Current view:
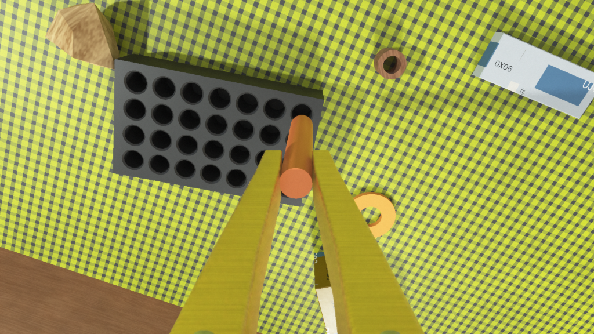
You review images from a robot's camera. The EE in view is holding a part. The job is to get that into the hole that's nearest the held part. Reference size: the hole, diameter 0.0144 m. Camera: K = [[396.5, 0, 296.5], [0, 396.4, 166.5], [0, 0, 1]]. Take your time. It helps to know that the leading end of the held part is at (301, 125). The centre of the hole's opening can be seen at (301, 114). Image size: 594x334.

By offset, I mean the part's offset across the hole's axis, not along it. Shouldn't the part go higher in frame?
No

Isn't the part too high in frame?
Yes

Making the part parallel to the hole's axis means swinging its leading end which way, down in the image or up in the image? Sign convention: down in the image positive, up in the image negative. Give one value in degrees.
-1

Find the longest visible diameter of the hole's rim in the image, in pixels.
20

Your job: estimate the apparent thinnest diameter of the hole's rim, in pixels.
19

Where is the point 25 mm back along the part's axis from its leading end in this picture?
(300, 137)

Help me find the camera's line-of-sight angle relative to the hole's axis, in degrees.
15

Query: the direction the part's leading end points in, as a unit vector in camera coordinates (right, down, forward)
[0.04, -0.36, 0.93]

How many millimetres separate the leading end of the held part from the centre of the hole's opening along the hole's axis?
Unclear from nearly end-on: roughly 19 to 49 mm. A look from the side would settle it.

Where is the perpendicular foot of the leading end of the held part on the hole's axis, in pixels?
(301, 127)

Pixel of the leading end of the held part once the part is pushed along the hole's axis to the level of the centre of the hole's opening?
(302, 112)

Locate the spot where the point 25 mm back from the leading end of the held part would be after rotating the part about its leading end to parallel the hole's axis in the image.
(301, 137)
